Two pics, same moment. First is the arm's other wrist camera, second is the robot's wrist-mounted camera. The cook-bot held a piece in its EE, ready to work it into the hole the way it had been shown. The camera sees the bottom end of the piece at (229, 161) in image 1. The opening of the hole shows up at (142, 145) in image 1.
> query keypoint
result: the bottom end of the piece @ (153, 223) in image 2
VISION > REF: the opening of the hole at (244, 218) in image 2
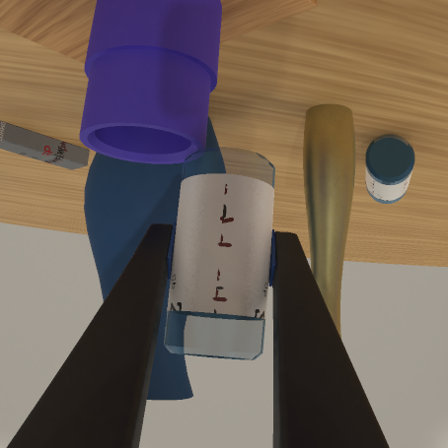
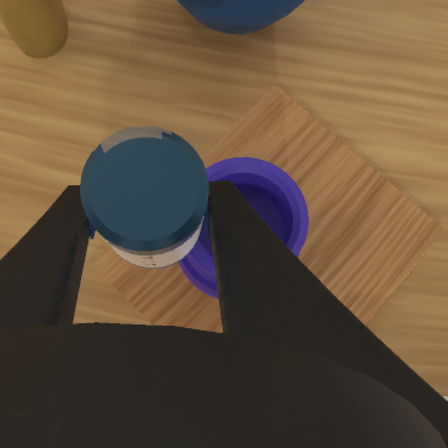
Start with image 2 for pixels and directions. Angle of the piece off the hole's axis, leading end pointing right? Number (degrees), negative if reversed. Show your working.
Leading end at (153, 223)
50 mm back along its center line: (145, 192)
If it were straight, that would be at (141, 181)
The difference has a component of 4.0 px right
At about 4.57 px/mm, that's 4.0 / 4.57 = 0.9 mm
Its tail end leans asin(0.9 / 50) = 1° that way, so its leading end points left
Answer: -1

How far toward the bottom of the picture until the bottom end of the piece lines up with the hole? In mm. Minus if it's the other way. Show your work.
Leading end at (153, 223), hole at (244, 218)
Gap along the axis ≈ 3.4 mm
Pushed straight in, it lands at (153, 225)
Its miss has a component of 8.8 px toward the bottom of the picture
Scale that way ≈ 3.27 px/mm
Offset = 8.8 / 3.27 = 2.7 mm
Answer: -2.7

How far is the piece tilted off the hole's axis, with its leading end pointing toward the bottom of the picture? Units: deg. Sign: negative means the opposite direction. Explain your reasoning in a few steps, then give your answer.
Leading end at (153, 223)
50 mm back along its center line: (145, 192)
If it were straight, that would be at (141, 181)
The difference has a component of 10.2 px toward the bottom of the picture
At about 4.41 px/mm, that's 10.2 / 4.41 = 2.3 mm
Its tail end leans asin(2.3 / 50) = 3° that way, so its leading end points toward the top of the picture
Answer: -3
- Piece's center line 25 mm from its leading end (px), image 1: (222, 243)
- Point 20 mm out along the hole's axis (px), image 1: (134, 209)
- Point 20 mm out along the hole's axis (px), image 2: (250, 204)
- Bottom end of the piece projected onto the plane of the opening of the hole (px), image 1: (230, 150)

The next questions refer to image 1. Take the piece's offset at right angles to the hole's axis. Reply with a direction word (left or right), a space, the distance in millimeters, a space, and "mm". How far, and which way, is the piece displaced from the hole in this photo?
right 26.7 mm

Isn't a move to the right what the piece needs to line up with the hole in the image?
No
